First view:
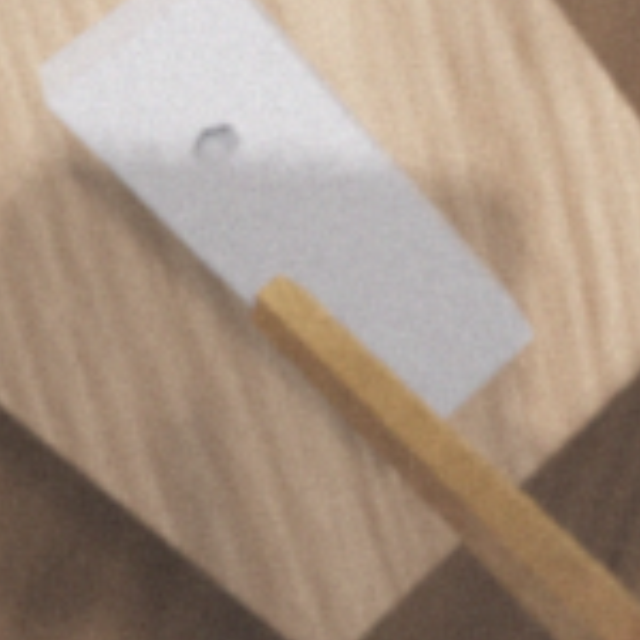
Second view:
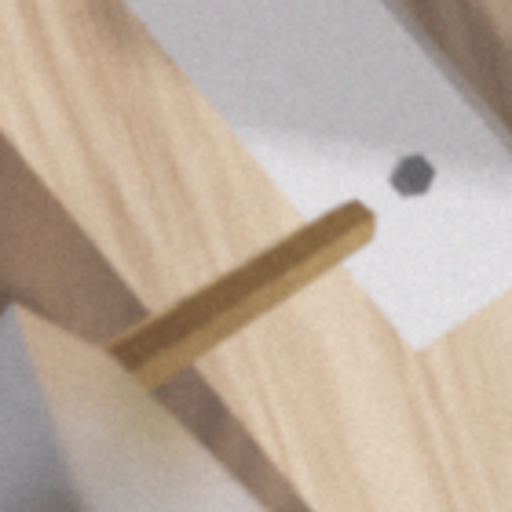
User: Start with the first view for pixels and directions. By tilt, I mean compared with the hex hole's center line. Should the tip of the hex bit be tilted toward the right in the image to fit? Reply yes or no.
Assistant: yes
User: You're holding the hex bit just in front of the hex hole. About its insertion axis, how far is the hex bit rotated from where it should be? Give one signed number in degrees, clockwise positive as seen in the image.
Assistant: -14°
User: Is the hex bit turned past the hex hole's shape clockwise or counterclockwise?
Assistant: counterclockwise
